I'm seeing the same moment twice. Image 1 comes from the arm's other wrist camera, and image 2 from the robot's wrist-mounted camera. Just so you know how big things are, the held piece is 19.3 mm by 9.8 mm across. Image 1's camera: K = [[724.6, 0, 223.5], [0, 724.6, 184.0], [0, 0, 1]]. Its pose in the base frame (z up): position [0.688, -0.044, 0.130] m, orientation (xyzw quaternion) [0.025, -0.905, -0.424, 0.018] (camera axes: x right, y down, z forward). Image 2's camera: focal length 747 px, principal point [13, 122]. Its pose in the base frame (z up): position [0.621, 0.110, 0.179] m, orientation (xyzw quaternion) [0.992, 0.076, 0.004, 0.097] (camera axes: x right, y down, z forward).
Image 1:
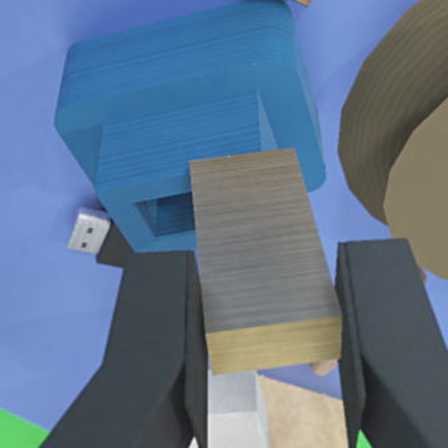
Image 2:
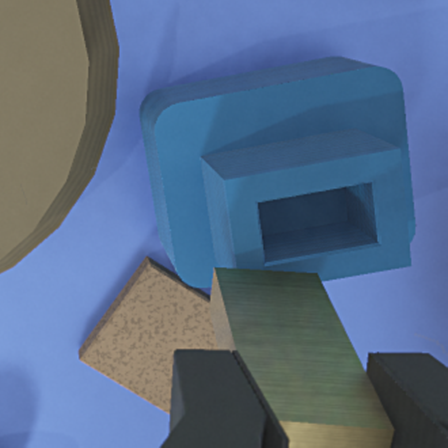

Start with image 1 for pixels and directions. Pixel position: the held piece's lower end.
[243, 174]

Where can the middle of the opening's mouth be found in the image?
[195, 213]

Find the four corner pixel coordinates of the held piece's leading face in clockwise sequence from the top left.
[189, 160], [294, 147], [295, 188], [195, 201]

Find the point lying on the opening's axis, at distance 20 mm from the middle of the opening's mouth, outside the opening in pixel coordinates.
[193, 298]

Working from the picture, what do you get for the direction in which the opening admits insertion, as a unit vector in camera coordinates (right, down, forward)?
[-0.01, -0.77, 0.64]

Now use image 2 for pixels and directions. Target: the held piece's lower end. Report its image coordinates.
[262, 291]

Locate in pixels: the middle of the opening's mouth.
[319, 223]

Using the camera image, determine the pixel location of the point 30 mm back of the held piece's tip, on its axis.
[301, 401]

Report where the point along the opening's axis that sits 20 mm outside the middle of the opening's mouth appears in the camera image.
[366, 262]

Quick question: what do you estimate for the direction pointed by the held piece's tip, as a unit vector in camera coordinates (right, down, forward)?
[0.10, -0.37, 0.92]

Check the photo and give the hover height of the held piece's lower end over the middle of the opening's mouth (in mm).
2.0 mm

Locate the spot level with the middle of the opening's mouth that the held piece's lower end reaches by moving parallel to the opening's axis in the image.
[259, 287]

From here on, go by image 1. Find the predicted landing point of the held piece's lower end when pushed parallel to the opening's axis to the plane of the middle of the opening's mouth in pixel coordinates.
[243, 166]

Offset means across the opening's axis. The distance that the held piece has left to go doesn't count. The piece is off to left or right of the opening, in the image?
Right

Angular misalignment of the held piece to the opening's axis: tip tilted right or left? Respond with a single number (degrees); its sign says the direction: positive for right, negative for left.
-5

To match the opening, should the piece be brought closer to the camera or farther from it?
Farther

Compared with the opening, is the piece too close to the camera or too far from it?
Too close

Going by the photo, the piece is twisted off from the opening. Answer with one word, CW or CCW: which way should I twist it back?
CCW

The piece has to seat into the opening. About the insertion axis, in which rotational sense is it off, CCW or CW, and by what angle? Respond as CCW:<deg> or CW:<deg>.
CW:12

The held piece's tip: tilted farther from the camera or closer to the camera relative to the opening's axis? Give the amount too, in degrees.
farther, 11°

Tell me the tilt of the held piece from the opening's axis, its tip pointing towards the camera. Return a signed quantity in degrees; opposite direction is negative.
-11

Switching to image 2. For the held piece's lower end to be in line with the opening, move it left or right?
right
